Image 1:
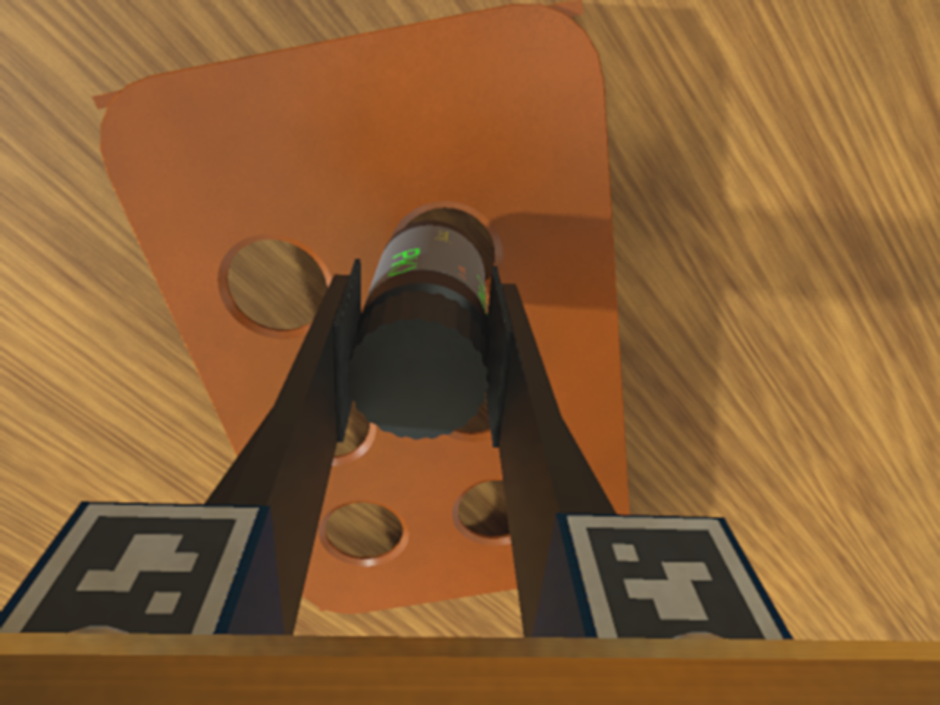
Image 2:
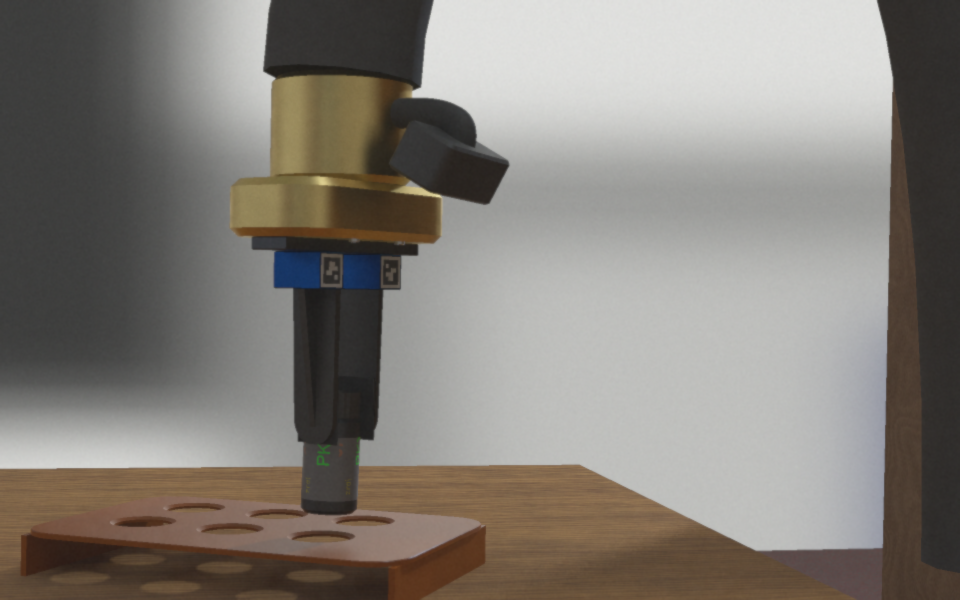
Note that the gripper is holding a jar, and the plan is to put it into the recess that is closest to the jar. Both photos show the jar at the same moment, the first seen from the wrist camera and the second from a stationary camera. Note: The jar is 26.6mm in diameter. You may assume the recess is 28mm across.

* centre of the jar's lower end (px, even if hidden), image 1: [432, 267]
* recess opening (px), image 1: [445, 258]
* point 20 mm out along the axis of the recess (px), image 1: [446, 286]
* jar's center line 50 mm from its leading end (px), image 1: [419, 363]
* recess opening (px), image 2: [321, 536]
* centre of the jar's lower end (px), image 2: [328, 512]
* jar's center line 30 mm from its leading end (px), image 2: [331, 448]
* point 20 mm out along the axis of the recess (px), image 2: [322, 493]
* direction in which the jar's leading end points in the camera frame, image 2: [-0.04, 1.00, -0.02]
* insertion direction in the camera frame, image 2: [-0.02, 1.00, 0.01]
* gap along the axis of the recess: 11.1 mm
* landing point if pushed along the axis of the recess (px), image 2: [328, 535]
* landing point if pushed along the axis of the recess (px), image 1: [432, 253]

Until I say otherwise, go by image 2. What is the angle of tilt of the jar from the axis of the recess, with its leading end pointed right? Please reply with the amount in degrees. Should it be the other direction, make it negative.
-2

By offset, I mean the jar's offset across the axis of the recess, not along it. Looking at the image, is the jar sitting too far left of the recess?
No

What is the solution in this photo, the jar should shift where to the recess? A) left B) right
A

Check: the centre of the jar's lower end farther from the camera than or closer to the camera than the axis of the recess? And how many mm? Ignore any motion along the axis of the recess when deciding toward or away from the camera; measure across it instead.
farther, 1.9 mm

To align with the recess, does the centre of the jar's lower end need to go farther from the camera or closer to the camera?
closer

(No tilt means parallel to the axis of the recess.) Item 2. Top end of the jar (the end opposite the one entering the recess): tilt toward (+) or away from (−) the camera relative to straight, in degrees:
-2°

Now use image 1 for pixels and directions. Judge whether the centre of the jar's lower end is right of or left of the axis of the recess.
left
